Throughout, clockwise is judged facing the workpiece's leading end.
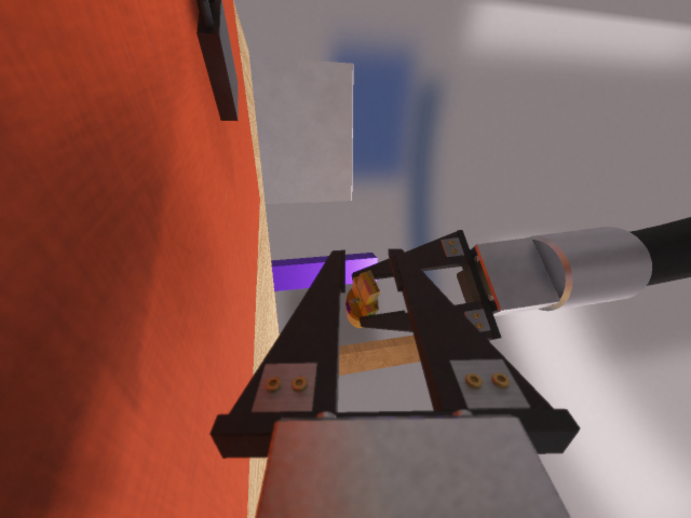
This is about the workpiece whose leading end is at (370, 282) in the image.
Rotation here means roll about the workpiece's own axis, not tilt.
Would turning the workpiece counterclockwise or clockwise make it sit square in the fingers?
clockwise
